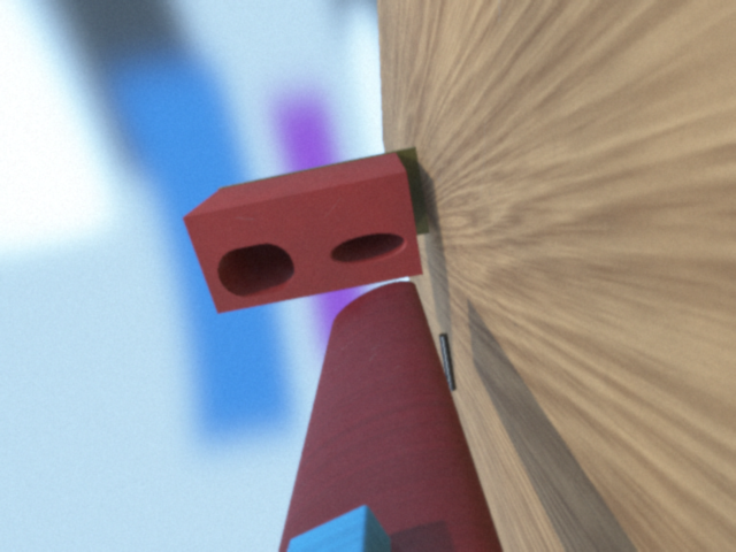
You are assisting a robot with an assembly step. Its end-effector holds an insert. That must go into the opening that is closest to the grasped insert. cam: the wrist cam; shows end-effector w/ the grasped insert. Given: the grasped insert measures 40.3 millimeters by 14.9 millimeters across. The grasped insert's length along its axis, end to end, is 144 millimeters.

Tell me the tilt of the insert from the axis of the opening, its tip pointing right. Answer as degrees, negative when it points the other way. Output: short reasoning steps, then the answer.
Tip at (373, 307)
50 mm back along its center line: (374, 359)
If it were straight, that would be at (379, 378)
The difference has a component of 3.6 px left
At about 3.14 px/mm, that's 3.6 / 3.14 = 1.1 mm
Its rear end leans asin(1.1 / 50) = 1° that way, so its tip points right
Answer: +1

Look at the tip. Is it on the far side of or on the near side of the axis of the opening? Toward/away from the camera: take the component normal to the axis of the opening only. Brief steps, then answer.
Tip at (373, 307), opening at (368, 248)
Gap along the axis ≈ 59.3 mm
Pushed straight in, it lands at (370, 257)
Its miss has a component of 8.6 px to the far side
Scale that way ≈ 1.73 px/mm
Offset = 8.6 / 1.73 = 5.0 mm
Answer: Far side

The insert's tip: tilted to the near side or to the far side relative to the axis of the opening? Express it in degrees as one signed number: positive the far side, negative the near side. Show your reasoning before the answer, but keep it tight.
If it were straight, the insert would be seen about 27° from end-on
It's seen about 19° from end-on
Its rear end leans 27 - 19 = 8° to the near side, so its tip points to the far side
Answer: +8

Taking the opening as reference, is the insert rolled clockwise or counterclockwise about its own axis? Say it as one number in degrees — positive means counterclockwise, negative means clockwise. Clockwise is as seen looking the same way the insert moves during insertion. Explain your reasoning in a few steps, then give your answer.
Across its tip, its midline runs from (334, 328) to (414, 285)
Matched to the opening, that would run from (328, 315) to (419, 298)
So it's rolled about 18° counterclockwise
Answer: +18

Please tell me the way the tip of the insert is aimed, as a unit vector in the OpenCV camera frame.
[0.02, -0.24, 0.97]

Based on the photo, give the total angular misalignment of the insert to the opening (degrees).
8
